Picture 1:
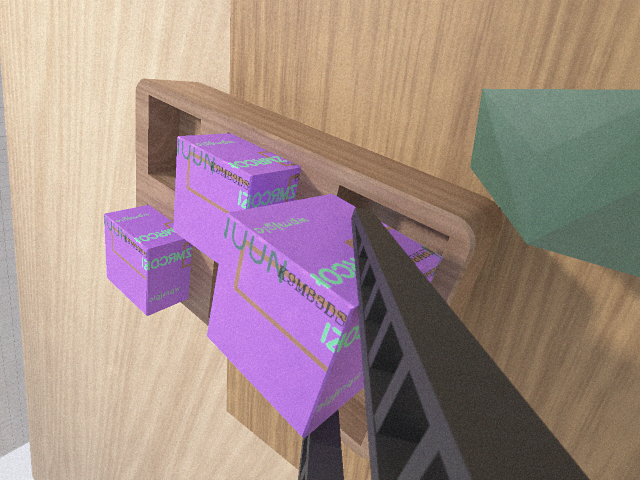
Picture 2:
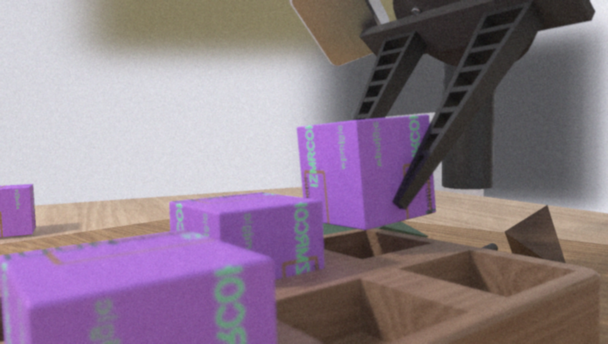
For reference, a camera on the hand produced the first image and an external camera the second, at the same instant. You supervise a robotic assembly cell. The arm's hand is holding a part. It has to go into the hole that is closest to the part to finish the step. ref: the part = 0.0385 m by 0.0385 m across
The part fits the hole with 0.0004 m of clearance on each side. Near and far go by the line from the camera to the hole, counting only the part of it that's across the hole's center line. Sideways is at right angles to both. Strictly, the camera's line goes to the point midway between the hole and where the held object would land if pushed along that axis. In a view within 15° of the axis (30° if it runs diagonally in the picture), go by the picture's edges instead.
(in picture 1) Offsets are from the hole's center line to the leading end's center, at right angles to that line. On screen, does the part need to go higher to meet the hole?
Yes
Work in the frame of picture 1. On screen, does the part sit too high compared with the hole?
No
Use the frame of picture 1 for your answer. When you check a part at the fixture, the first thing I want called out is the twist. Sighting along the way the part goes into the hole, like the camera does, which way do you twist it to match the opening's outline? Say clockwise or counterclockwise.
counterclockwise
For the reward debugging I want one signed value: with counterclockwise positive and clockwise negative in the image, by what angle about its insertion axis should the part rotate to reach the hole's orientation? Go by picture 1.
2°
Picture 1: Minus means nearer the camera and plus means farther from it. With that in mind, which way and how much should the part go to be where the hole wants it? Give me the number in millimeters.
+2 mm
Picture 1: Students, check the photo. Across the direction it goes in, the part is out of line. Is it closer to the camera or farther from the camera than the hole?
Closer
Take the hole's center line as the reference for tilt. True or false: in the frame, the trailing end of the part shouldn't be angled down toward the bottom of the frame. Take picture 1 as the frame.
False
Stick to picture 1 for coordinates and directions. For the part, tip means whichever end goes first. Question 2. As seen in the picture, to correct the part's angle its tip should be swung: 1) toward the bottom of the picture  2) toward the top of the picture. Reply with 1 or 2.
2
